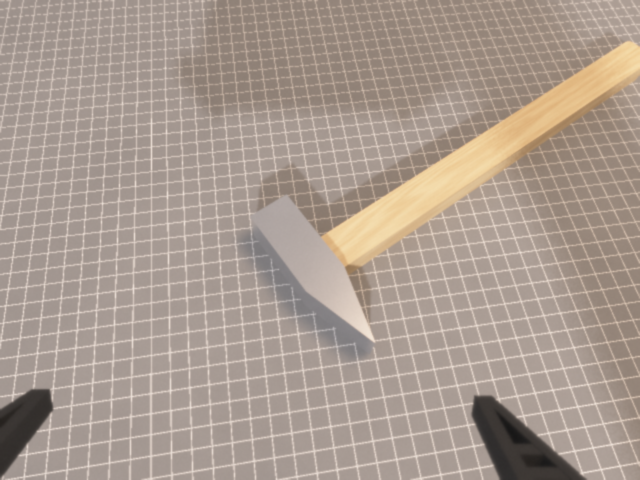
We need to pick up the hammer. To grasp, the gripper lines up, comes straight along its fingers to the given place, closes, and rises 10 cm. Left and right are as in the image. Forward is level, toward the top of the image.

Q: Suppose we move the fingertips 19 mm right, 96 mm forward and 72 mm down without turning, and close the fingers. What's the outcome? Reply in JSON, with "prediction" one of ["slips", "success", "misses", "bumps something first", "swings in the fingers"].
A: {"prediction": "misses"}

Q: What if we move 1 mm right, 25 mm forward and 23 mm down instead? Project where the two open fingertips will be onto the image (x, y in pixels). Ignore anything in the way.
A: (115, 319) and (437, 325)
